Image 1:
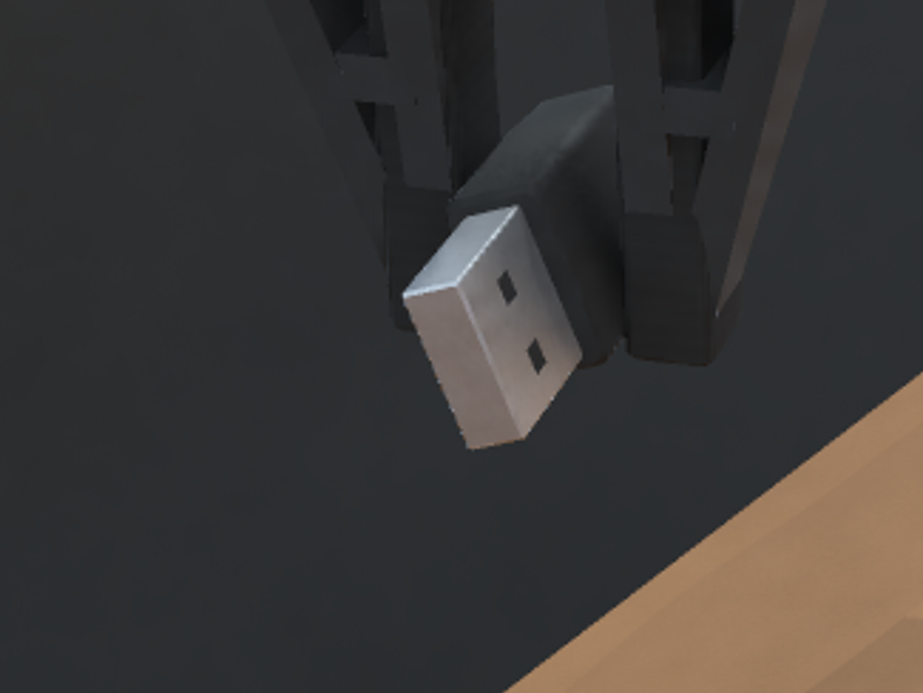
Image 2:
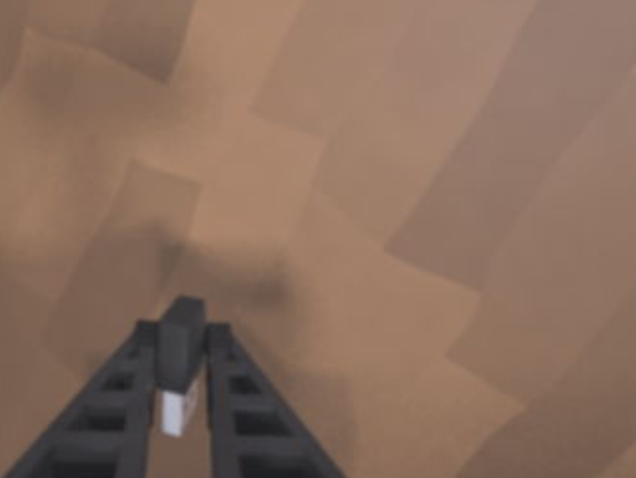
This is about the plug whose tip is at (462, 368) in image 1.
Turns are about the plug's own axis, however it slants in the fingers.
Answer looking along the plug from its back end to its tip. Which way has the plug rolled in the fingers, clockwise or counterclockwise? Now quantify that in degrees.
20 degrees clockwise
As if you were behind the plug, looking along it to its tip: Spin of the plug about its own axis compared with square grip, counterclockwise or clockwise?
clockwise
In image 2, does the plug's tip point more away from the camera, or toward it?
away
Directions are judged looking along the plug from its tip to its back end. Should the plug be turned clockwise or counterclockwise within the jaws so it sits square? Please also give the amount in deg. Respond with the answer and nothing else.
20 degrees clockwise
